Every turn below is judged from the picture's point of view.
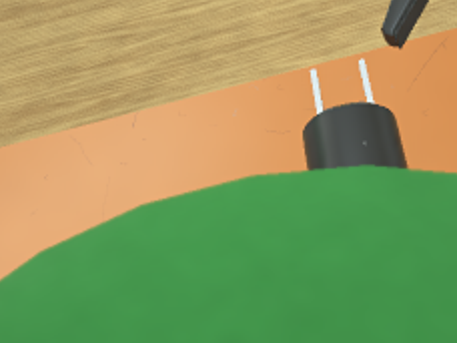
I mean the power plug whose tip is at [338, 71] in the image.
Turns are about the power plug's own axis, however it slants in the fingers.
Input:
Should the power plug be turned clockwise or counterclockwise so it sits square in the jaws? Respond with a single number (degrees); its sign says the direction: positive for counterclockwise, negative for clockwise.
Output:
-6.2
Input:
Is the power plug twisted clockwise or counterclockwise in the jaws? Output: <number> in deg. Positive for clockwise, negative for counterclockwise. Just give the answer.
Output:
-6.2
